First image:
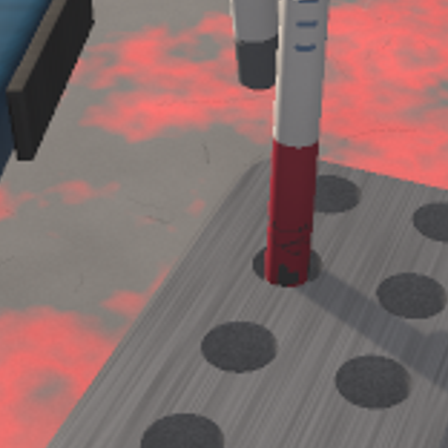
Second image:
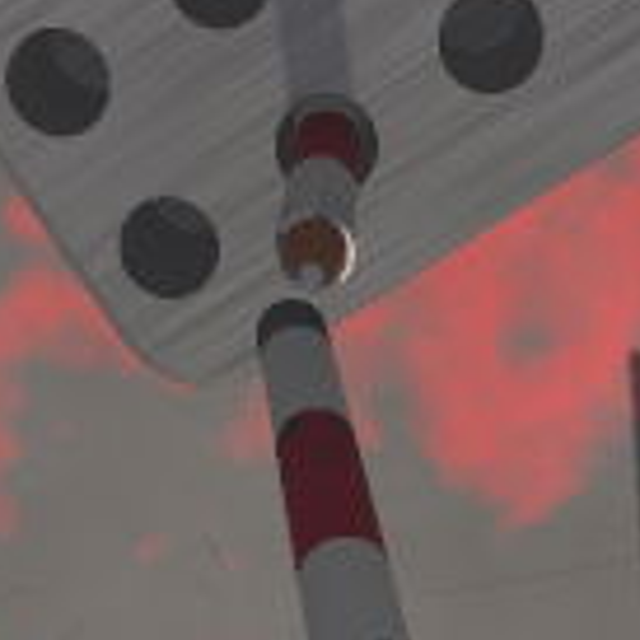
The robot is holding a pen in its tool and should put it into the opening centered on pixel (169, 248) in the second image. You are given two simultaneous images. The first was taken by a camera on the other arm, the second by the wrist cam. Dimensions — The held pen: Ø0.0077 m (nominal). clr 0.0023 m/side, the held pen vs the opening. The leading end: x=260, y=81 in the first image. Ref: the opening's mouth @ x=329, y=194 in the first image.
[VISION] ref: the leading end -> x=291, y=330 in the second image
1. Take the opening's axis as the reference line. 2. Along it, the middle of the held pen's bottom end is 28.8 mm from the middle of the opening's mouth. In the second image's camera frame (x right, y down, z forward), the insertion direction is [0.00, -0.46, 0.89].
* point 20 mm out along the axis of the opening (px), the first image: x=336, y=103
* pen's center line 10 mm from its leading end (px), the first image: x=256, y=31
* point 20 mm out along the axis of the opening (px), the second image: x=152, y=289
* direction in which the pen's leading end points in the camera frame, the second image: [-0.11, -0.50, 0.86]
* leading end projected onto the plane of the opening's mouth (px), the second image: x=300, y=267
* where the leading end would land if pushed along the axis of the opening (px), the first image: x=253, y=217
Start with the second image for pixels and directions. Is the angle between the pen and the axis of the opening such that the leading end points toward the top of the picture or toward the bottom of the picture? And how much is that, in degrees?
up, 3°
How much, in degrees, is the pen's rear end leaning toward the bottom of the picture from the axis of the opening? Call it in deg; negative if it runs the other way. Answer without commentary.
+3
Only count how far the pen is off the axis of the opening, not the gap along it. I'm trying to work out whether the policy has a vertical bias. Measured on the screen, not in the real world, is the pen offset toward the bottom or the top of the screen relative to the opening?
Bottom
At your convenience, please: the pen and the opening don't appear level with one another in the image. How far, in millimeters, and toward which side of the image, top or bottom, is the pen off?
Toward the bottom, 2 mm
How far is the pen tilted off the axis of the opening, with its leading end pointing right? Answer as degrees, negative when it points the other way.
-6
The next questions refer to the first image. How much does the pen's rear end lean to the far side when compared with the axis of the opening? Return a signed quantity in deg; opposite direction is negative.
-1
